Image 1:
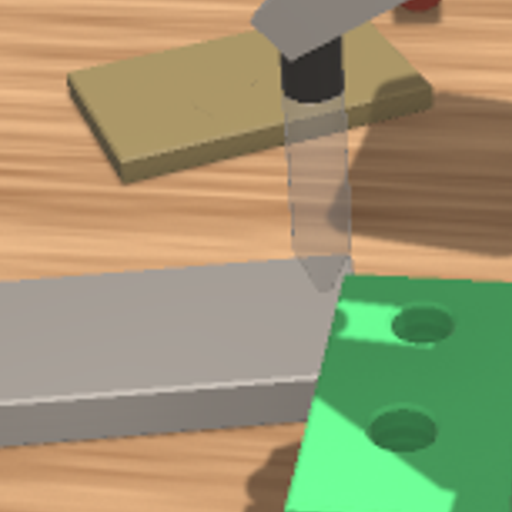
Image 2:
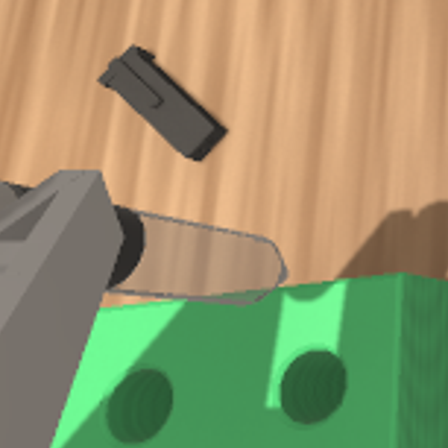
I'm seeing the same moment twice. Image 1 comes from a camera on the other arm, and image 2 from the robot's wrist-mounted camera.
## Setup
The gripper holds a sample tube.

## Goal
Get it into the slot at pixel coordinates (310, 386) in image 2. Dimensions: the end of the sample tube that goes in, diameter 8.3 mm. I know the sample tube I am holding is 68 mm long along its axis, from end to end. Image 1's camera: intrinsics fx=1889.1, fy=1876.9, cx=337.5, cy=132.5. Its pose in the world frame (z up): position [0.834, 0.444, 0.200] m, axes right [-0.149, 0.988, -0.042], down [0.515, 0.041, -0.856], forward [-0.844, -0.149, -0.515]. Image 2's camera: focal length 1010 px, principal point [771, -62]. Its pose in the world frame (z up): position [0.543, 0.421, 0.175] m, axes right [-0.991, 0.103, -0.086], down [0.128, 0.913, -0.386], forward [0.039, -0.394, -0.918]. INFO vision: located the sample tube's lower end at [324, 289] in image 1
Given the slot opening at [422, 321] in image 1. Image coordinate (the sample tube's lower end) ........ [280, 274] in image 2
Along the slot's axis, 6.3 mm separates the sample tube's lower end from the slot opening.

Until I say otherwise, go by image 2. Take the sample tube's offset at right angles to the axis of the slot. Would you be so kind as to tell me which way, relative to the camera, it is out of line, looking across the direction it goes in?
Away from the camera
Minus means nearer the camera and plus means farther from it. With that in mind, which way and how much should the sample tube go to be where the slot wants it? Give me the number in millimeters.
-3.9 mm
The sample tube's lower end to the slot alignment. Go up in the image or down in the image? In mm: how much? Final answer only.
down, 13.3 mm
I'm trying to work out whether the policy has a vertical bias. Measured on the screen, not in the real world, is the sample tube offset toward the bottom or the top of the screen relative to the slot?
Top
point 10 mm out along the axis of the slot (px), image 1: [420, 265]
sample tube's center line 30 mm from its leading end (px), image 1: [314, 109]
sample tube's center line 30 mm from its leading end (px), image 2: [127, 251]
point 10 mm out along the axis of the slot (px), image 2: [268, 388]
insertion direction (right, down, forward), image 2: [0.09, 0.39, 0.92]
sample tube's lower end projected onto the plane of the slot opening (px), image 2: [305, 278]
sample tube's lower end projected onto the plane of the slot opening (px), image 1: [326, 323]
